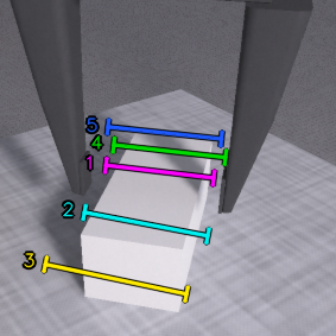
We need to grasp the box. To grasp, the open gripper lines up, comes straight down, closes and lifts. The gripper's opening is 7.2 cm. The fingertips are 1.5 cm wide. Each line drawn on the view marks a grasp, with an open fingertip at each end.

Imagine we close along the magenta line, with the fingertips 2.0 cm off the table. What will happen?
It's held firmly, and lifts cleanly.
